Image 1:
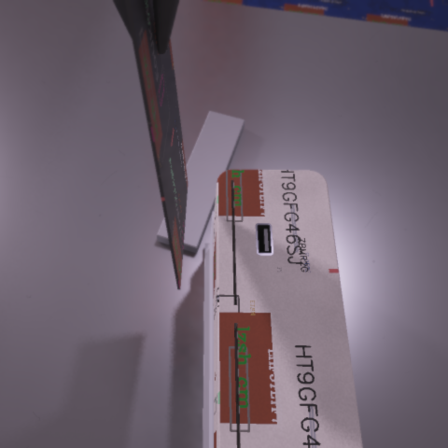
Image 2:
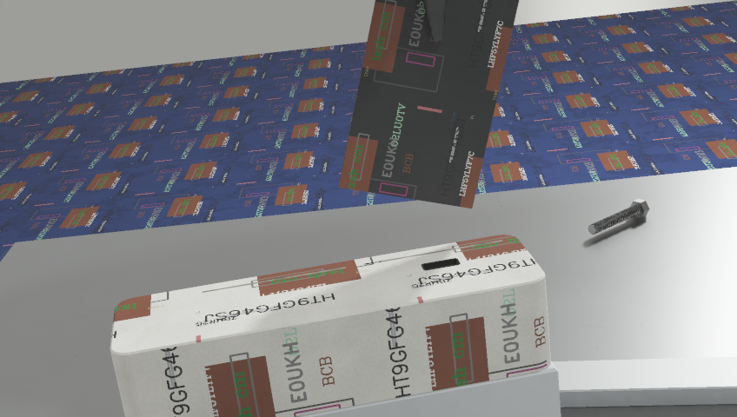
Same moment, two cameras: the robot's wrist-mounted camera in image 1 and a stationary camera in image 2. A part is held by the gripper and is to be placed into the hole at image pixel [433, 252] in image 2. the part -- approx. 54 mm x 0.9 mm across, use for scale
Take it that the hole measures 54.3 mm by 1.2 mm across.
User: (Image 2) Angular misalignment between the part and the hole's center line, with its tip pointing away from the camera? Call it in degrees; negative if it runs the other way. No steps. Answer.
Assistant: -9
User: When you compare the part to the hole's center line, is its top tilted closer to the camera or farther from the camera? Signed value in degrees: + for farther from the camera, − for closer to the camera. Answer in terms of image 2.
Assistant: 9
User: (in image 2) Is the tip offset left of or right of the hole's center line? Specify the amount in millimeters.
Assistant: Left, 8.4 mm
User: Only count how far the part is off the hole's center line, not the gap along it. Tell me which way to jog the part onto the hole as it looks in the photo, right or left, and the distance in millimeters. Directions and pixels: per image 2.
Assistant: Right, 8.4 millimeters
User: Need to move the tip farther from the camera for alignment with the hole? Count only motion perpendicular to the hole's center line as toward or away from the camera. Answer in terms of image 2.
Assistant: No
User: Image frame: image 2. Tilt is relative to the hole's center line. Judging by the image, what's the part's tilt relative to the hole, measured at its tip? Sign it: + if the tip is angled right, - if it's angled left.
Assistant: -18°
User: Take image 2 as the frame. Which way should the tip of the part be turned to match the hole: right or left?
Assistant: Right
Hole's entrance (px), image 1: (233, 238)
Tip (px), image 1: (183, 230)
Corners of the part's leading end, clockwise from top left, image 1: (185, 185), (188, 185), (180, 286), (178, 286)
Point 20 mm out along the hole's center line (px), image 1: (238, 212)
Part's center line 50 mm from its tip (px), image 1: (163, 94)
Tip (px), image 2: (406, 198)
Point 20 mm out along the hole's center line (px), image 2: (428, 203)
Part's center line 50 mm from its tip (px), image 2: (432, 71)
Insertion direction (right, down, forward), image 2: [0.12, 0.93, 0.36]
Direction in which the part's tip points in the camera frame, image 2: [-0.20, 0.96, 0.22]
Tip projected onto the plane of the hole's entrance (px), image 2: (410, 236)
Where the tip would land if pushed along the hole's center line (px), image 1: (184, 250)
